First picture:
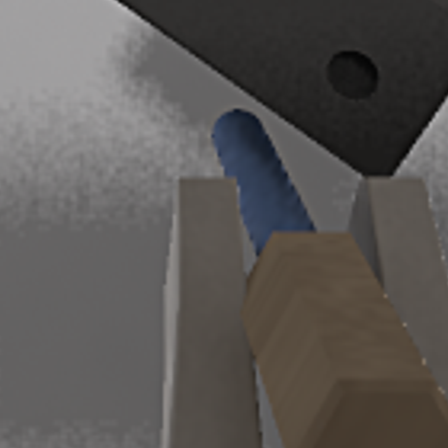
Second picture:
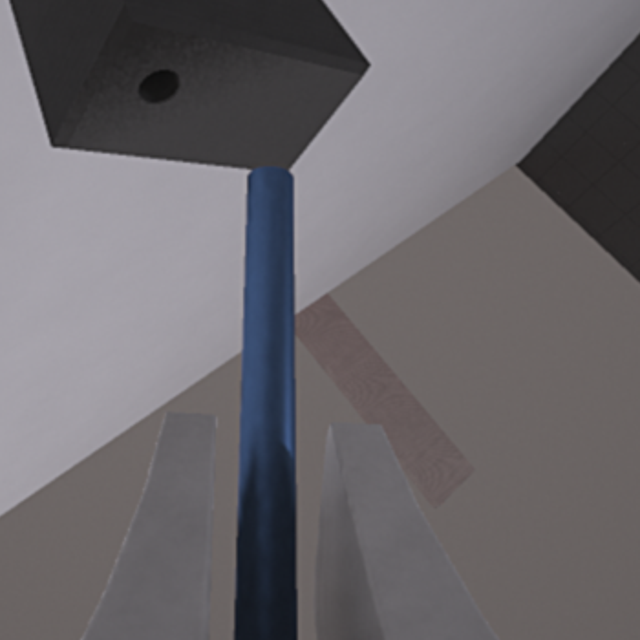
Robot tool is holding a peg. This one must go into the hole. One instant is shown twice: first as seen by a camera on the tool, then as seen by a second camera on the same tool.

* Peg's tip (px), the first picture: (238, 135)
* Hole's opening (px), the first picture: (352, 76)
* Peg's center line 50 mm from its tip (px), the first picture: (337, 356)
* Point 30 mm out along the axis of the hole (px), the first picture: (268, 217)
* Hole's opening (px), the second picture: (160, 87)
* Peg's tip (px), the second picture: (270, 177)
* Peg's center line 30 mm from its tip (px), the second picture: (266, 517)
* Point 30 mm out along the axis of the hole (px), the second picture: (264, 319)
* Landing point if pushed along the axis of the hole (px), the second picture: (214, 72)
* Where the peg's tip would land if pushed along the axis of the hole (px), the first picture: (285, 68)

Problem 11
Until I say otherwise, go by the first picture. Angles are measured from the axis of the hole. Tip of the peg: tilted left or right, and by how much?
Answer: Left by 22°

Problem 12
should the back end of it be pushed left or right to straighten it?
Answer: left

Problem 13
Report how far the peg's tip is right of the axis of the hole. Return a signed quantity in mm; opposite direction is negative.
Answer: -6.4

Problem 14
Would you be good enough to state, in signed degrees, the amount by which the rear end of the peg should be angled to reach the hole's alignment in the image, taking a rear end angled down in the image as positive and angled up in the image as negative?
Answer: +10°
